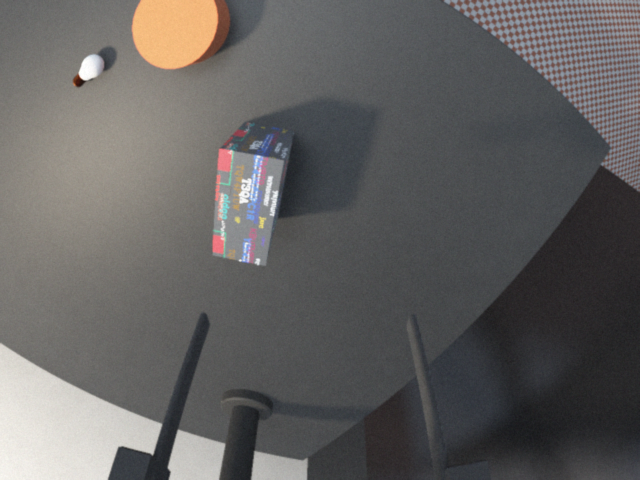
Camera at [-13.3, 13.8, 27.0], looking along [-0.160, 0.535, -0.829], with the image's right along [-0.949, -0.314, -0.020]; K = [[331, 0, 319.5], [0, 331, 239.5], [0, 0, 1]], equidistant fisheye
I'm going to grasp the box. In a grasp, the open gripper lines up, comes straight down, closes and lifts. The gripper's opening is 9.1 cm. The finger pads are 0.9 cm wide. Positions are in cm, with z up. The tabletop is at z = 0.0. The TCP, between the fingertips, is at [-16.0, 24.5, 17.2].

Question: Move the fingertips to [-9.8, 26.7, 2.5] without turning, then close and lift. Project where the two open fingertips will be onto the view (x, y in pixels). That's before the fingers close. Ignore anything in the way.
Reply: [187, 188] and [290, 184]

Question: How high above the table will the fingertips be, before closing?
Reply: 2.5 cm

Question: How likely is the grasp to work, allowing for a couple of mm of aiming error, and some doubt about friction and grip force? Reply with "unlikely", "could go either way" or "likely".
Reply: likely
